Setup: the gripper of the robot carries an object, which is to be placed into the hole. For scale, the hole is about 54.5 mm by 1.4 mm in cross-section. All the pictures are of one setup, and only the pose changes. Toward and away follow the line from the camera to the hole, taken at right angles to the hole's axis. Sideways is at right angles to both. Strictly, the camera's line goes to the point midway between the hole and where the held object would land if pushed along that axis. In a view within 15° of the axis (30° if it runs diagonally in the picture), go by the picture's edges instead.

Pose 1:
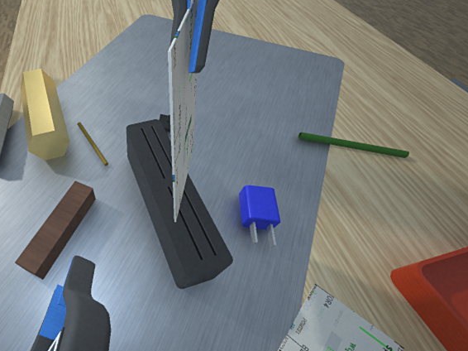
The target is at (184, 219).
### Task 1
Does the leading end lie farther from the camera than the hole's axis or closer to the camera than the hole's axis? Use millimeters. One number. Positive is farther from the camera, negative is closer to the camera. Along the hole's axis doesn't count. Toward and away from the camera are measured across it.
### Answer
9.7
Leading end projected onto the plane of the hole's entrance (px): (178, 204)

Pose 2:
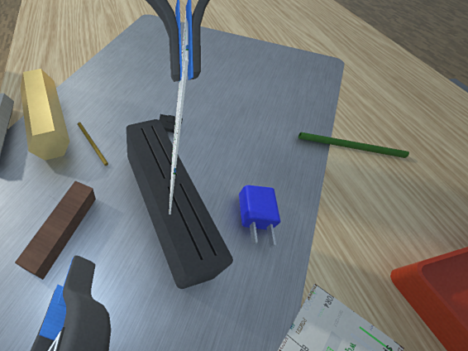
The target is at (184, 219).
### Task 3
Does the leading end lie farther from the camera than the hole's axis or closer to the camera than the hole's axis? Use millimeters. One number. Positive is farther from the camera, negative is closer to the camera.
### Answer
18.1
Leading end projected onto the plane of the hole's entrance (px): (169, 191)

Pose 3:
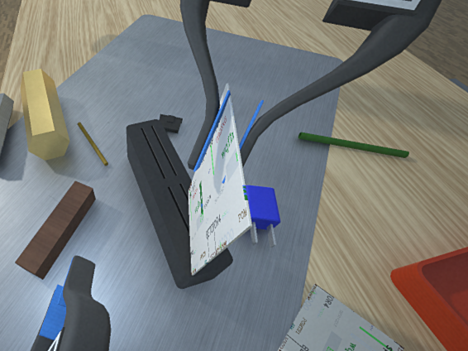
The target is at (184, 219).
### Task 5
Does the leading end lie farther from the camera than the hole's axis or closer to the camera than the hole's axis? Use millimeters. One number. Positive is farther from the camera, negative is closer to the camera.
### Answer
-6.4
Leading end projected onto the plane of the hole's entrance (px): (189, 231)

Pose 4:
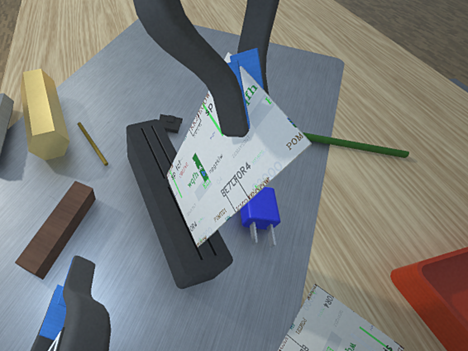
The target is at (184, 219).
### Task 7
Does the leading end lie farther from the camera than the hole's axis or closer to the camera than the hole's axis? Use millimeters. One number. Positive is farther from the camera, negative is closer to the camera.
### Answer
4.8
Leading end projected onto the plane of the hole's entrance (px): (179, 211)

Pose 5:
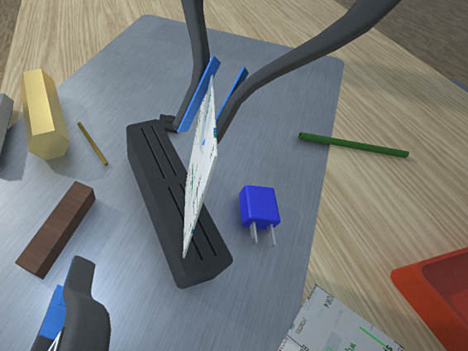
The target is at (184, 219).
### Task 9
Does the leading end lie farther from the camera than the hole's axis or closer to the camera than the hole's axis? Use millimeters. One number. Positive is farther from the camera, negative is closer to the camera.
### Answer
-0.1
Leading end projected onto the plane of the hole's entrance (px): (184, 219)

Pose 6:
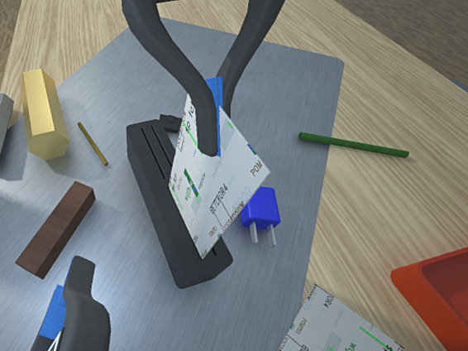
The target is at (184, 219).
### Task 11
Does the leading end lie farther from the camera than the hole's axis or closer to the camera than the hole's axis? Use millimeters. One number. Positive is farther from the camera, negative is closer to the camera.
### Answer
0.0
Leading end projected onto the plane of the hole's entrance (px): (184, 219)
